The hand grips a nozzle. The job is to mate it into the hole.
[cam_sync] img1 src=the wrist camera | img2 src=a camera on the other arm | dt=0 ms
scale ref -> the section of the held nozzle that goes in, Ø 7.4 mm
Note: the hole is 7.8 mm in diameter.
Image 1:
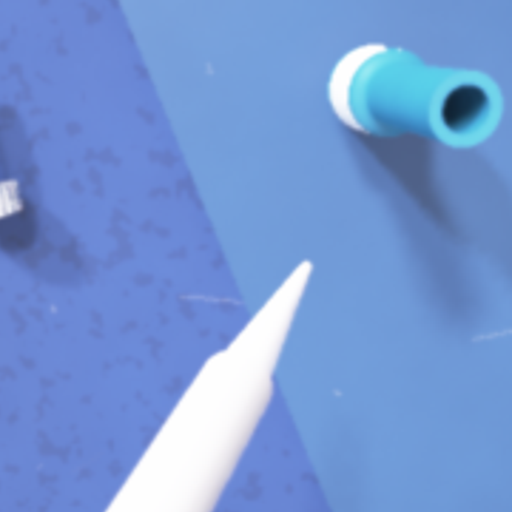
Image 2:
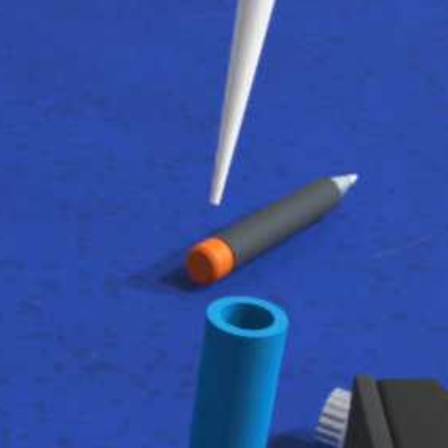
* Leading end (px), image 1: [306, 267]
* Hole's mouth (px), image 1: [465, 109]
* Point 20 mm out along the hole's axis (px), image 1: [505, 118]
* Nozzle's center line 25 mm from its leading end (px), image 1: [274, 321]
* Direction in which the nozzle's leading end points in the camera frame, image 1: [0.33, -0.47, 0.82]
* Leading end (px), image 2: [214, 203]
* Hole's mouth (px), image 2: [247, 316]
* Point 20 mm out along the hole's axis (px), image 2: [268, 184]
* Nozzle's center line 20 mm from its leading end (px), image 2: [239, 79]
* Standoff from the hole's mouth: 1.5 mm
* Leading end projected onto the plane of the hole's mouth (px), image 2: [212, 211]
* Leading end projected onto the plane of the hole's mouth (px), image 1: [305, 265]

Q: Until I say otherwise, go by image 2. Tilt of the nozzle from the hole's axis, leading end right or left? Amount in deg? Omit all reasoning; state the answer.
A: 3.7 degrees left

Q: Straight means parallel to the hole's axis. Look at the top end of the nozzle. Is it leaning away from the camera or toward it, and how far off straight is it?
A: Away from the camera, 20.5 degrees

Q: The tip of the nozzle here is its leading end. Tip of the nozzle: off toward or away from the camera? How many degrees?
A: Toward, 20.5°

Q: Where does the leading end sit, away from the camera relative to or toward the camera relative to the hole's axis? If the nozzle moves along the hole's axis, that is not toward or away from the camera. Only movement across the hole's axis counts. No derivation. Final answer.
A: Away

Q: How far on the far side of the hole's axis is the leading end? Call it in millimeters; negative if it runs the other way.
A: 33.7

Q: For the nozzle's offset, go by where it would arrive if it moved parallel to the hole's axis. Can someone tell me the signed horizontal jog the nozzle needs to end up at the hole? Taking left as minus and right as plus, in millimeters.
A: +7.5 mm
